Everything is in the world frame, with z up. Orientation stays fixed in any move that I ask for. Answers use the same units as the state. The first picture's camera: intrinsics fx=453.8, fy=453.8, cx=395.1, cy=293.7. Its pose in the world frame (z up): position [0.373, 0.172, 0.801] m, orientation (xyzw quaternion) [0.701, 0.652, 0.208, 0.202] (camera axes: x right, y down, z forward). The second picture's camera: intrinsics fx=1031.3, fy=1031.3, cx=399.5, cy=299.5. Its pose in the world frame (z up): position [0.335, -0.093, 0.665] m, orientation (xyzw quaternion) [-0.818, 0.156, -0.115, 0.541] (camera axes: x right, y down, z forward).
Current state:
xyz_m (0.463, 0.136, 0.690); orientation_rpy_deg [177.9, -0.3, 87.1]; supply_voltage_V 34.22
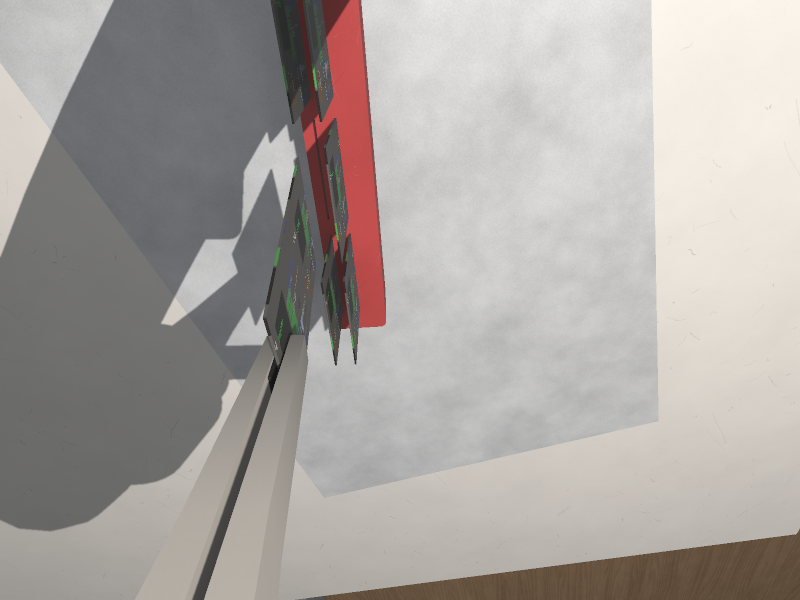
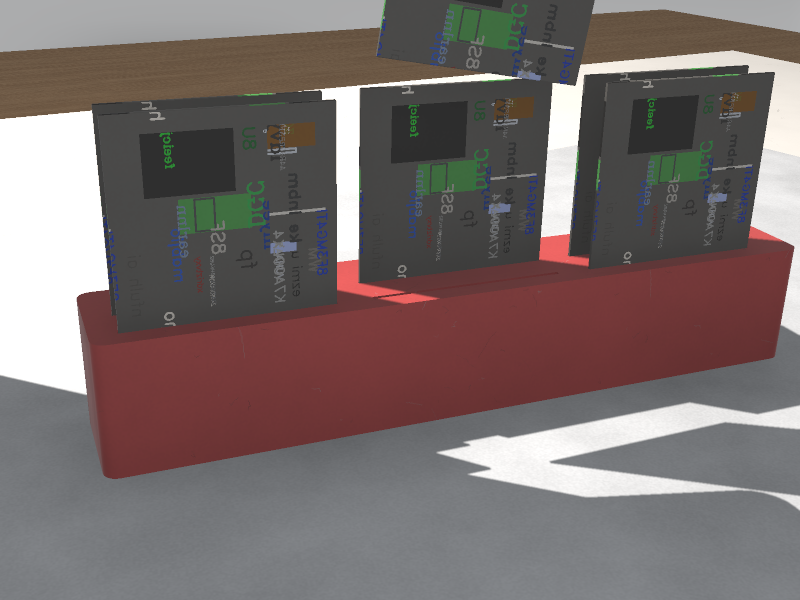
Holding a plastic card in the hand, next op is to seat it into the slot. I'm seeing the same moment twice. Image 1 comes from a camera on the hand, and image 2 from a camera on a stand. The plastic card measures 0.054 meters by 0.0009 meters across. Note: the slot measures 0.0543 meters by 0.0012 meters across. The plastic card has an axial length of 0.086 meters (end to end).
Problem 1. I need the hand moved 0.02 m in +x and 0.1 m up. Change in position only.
(0.020, 0.000, 0.100)

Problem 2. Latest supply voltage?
34.22 V

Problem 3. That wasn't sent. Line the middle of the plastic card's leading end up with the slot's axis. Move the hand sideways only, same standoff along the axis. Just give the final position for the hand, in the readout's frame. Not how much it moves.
(0.463, 0.136, 0.690)
